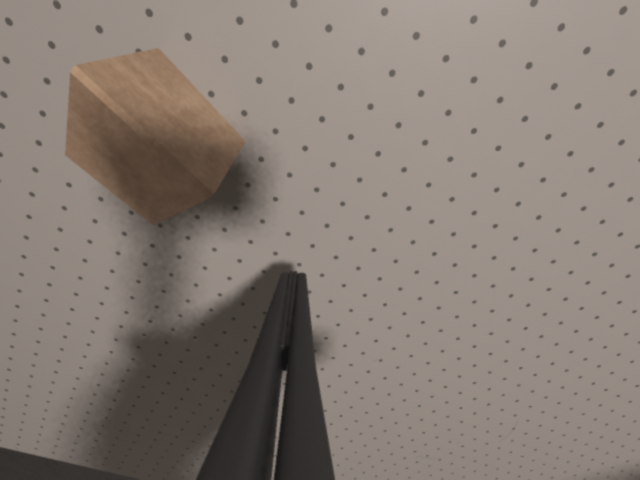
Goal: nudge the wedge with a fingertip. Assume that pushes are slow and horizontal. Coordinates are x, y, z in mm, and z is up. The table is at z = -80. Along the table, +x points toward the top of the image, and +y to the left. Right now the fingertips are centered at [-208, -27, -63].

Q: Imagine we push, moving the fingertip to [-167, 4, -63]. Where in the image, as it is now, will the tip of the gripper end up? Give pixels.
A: [189, 181]

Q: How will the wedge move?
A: It slides along with almost no turn.
